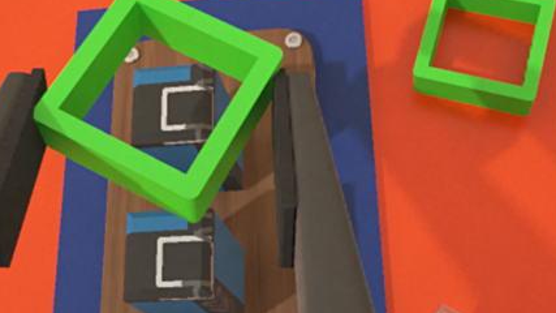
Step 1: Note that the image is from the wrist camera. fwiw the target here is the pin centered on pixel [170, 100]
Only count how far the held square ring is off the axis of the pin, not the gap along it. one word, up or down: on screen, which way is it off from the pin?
down
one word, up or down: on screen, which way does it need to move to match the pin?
up
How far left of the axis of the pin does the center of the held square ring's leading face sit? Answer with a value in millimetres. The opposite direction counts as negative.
-9.1
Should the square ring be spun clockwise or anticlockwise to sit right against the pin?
anticlockwise
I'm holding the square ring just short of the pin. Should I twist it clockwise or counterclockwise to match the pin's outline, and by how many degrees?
Counterclockwise, 29 degrees.
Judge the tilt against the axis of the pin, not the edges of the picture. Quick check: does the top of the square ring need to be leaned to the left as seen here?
Yes.
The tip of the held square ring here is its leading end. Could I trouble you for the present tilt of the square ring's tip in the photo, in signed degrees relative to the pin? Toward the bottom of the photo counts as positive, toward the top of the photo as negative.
+5°
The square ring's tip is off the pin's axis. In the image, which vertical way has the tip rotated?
Down
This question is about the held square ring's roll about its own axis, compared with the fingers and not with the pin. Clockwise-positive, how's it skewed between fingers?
+29°
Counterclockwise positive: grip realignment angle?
+29°
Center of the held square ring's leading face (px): (164, 112)
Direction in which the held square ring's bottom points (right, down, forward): [0.00, 0.49, 0.87]
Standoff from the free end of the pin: 36.5 mm
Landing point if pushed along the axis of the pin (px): (205, 172)
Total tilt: 11 deg
